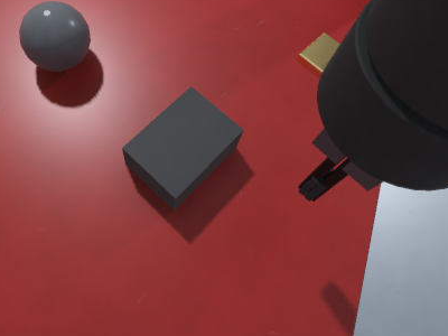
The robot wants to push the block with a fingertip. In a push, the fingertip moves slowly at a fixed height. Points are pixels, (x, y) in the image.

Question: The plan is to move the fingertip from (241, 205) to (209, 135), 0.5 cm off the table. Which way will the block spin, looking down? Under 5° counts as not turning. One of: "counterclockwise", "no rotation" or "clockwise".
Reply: counterclockwise
